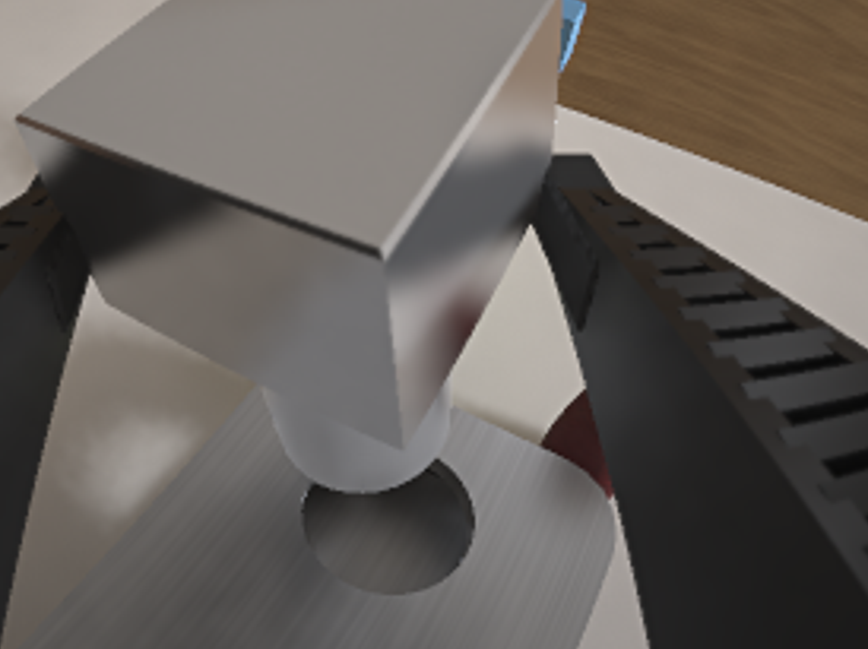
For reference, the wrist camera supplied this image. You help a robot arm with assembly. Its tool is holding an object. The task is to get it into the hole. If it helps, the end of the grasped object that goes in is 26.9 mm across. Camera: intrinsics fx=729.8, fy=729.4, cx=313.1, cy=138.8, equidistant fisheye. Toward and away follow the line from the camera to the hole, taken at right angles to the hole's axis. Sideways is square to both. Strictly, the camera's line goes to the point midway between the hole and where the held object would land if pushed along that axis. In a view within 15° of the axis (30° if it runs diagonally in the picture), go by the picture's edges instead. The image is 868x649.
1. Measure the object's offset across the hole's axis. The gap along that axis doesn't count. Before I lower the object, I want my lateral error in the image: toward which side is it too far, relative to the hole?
The left.
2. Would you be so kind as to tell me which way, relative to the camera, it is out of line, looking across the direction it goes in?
Away from the camera
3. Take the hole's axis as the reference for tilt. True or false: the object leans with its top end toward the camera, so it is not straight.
True
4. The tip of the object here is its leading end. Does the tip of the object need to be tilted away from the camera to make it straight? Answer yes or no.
no
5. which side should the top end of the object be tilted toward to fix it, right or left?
right
